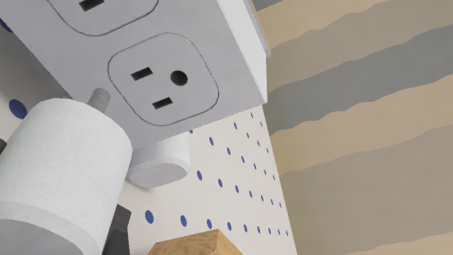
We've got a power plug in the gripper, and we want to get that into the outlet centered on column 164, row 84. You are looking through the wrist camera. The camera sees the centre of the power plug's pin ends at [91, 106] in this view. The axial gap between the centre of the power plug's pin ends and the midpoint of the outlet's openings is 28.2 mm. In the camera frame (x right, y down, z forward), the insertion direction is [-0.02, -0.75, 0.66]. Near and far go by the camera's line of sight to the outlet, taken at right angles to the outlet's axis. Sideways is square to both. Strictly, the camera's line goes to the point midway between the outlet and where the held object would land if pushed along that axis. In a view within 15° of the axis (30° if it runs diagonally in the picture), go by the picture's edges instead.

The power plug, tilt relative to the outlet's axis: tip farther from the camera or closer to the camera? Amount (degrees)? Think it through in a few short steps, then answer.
If it were straight, the power plug would be seen about 40° from end-on
It's seen about 40° from end-on
Its tail end leans 40 - 40 = 0°
So: 0°
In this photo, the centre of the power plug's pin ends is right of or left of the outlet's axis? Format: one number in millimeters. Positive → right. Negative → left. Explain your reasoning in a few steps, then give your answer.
Tip at [91, 106], outlet at [164, 84]
Gap along the axis ≈ 28.2 mm
Pushed straight in, it lands at [114, 57]
Its miss has a component of 56.0 px left
Scale that way ≈ 3.17 px/mm
Offset = 56.0 / 3.17 = 17.7 mm
So: -17.7
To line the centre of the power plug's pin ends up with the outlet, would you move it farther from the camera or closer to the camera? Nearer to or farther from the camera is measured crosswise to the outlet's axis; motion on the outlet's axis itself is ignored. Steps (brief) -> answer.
Tip at [91, 106], outlet at [164, 84]
Gap along the axis ≈ 28.2 mm
Pushed straight in, it lands at [114, 57]
Its miss has a component of 2.8 px closer to the camera
Scale that way ≈ 2.49 px/mm
Offset = 2.8 / 2.49 = 1.1 mm
So: Farther
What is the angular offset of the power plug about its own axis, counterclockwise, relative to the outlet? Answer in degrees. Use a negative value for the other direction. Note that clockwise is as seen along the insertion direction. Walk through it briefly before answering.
Across its tip, its midline runs from [67, 90] to [113, 121]
Matched to the outlet, that would run from [73, 86] to [107, 125]
So it's rolled about 20° counterclockwise
So: 20
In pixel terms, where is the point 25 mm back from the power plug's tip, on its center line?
[63, 166]
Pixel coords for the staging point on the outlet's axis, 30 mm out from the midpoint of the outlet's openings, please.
[149, 137]
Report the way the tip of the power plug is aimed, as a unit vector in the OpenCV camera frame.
[-0.02, -0.75, 0.66]
